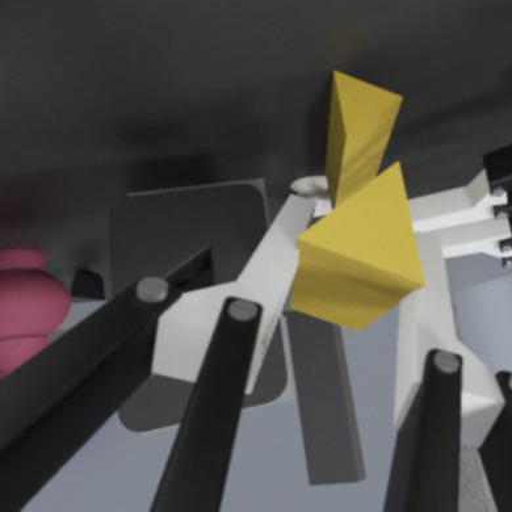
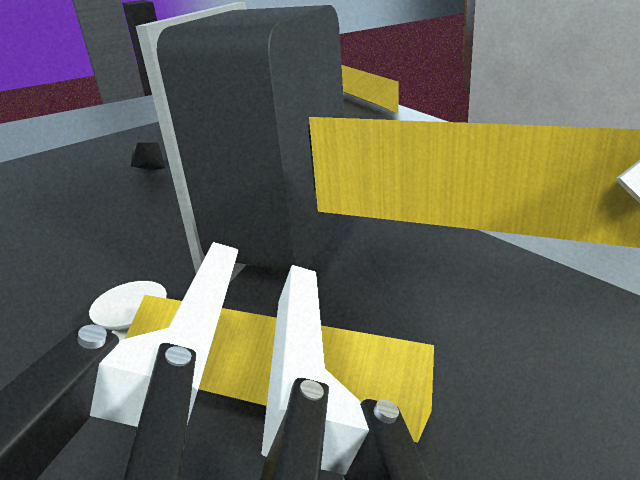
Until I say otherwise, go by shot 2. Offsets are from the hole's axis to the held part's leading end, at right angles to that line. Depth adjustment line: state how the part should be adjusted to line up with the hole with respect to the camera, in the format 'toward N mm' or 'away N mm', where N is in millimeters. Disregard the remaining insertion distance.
away 57.7 mm
